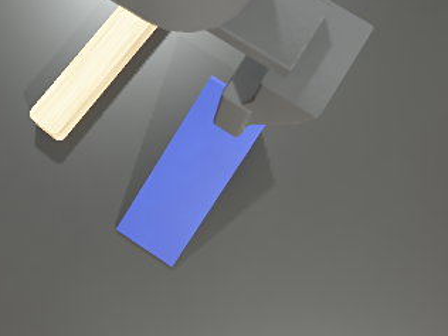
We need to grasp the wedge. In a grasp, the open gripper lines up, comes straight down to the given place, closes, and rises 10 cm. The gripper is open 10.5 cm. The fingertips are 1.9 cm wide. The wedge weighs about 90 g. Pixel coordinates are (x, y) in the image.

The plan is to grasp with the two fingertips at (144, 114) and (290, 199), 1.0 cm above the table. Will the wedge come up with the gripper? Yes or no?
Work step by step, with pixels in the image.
Way in: clear.
The fingers overlap it by 2.4 cm from their tips.
Width at the pads: 4.1 cm
Once gripped, the pads press on it head-on.
Weight: about 90 g
Center of mass: (204, 155), 0.5 cm horizontally from the middle of where it's gripped
The pads can hold that.
Answer: Yes
